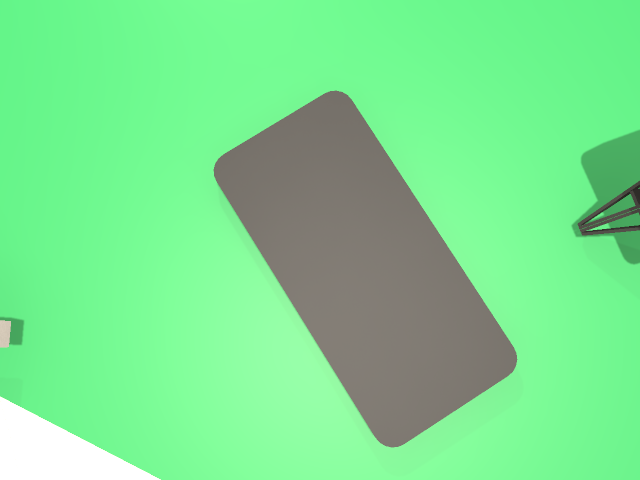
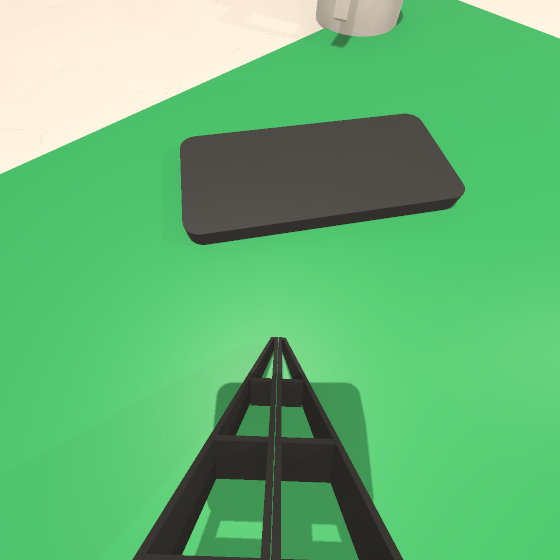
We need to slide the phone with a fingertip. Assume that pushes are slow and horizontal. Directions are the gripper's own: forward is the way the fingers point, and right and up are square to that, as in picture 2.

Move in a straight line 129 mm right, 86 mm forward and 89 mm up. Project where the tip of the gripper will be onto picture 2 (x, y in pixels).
(481, 159)

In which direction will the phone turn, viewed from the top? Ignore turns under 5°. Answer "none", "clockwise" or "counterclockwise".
counterclockwise

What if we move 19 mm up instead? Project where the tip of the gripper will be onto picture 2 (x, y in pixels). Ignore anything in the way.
(280, 303)
